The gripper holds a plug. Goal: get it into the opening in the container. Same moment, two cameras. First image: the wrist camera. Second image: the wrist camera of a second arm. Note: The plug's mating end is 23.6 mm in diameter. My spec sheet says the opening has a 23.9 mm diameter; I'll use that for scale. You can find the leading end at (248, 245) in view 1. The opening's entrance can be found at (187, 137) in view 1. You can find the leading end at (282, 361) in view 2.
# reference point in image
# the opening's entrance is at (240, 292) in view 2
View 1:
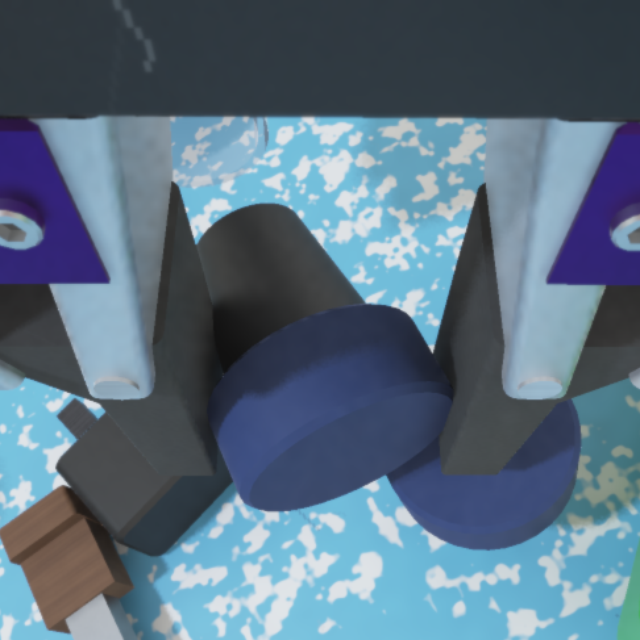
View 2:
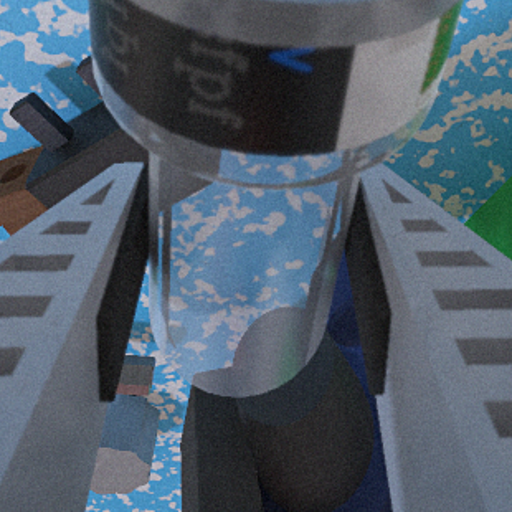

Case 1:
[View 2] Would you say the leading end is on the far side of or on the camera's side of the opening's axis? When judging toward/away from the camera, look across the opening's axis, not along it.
far side
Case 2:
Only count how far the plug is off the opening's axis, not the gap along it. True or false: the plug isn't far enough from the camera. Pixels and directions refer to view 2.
False
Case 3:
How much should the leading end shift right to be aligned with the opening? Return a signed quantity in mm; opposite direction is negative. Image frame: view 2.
-8.4
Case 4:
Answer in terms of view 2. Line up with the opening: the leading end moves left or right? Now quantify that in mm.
8.4 mm left
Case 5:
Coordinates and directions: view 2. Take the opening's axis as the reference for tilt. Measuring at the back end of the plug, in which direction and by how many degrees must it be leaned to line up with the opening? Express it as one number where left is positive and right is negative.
+19°
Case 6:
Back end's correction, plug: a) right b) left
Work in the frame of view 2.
b
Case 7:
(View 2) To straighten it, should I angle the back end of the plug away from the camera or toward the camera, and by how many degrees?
Toward the camera, 2 degrees
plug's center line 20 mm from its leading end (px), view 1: (298, 344)
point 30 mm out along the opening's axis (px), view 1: (193, 292)
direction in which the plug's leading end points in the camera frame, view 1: [-0.42, -0.82, 0.39]
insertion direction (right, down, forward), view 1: [-0.10, -0.93, 0.35]
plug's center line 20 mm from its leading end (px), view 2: (307, 419)
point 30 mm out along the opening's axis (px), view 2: (228, 396)
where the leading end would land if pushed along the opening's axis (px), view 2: (296, 281)
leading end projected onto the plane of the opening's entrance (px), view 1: (240, 132)
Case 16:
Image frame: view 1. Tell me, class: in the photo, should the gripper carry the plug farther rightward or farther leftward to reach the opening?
It should carry it farther leftward.
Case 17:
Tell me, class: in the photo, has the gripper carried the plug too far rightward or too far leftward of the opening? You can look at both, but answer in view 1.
It has carried it too far rightward.
